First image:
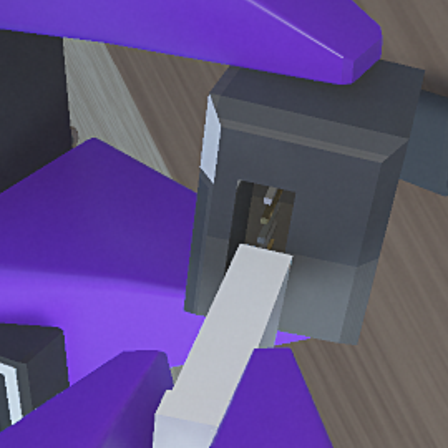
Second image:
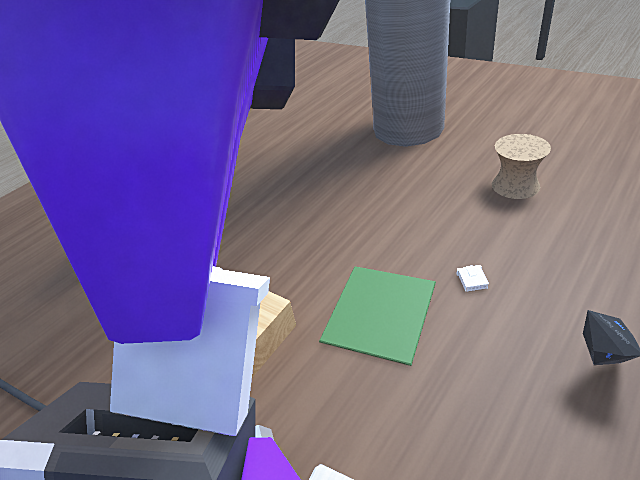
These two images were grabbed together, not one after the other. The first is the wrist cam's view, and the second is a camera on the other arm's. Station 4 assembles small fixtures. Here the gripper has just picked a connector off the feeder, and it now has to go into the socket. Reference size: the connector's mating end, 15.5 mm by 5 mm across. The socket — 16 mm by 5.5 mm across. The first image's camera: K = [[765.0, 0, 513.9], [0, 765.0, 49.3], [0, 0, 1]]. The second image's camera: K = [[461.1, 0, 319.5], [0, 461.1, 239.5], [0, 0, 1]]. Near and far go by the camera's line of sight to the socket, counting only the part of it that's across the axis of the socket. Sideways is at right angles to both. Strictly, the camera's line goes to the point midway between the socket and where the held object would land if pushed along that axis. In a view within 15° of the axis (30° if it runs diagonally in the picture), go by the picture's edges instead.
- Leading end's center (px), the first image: (258, 299)
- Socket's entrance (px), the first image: (256, 250)
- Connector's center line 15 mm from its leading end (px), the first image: (200, 442)
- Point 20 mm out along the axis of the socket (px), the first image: (175, 427)
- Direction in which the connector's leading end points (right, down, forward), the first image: [0.04, -0.52, 0.85]
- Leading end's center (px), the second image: (180, 414)
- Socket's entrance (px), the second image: (134, 424)
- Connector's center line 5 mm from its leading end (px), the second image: (184, 376)
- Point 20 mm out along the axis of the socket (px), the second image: (128, 262)
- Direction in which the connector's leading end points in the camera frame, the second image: [-0.13, 0.98, 0.16]
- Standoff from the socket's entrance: 1.0 mm
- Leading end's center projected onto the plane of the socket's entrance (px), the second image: (180, 422)
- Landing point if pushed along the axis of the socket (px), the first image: (261, 292)

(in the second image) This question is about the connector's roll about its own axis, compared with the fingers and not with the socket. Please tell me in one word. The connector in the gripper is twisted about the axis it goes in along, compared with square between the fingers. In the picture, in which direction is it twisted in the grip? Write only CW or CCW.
CW

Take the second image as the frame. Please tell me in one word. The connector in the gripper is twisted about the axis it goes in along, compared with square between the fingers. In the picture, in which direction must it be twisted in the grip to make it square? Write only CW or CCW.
CCW

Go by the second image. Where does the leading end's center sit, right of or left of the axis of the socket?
Right

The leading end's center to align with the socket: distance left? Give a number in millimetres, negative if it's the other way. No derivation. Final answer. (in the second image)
5.3

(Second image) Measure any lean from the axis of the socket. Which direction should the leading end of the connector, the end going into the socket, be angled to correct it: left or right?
right

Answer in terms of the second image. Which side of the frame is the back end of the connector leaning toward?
Right

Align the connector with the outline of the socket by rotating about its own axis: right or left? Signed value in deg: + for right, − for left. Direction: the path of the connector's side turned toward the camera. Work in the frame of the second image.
1

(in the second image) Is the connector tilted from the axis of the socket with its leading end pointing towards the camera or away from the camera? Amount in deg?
Away, 3 deg

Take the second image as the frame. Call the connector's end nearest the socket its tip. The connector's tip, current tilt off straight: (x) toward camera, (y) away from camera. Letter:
y
